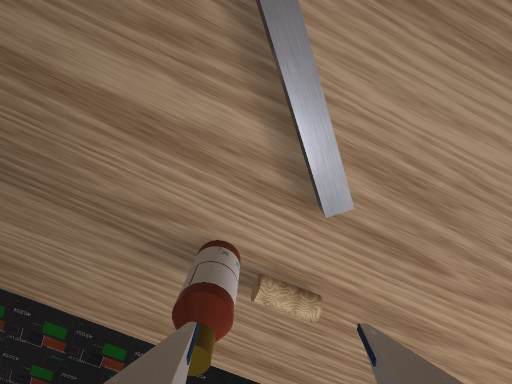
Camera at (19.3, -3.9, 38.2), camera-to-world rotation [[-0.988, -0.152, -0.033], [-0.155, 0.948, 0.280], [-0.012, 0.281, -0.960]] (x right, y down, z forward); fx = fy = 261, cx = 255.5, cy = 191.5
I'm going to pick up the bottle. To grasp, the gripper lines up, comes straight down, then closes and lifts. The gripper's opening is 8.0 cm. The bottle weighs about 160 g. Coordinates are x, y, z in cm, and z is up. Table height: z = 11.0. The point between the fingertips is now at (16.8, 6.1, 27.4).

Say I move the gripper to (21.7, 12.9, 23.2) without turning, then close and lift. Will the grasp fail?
No

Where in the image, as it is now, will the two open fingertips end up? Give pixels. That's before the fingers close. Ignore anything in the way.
(135, 346) and (244, 347)

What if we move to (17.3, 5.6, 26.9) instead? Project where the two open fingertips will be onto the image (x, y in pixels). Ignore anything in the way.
(191, 308) and (344, 310)

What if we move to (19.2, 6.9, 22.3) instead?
(179, 273) and (293, 274)

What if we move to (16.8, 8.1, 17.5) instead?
(221, 258) and (310, 259)

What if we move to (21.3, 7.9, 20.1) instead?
(159, 264) and (260, 265)

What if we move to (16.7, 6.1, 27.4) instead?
(199, 325) and (357, 326)

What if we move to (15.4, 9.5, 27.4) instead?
(217, 379) and (364, 381)

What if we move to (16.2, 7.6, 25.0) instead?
(213, 315) and (344, 316)
